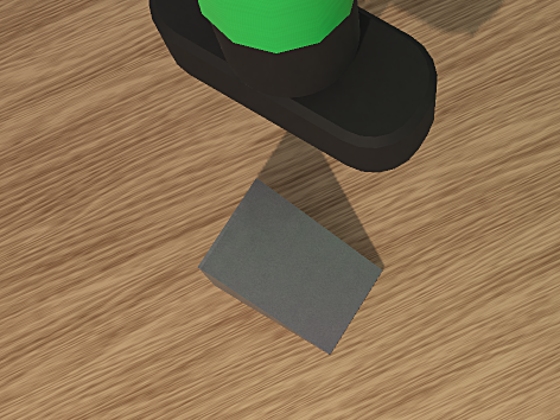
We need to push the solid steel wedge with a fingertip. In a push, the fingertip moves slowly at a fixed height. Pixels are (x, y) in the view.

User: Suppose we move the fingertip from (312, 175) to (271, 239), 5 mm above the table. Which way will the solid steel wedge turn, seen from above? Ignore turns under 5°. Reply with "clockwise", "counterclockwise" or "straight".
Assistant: counterclockwise
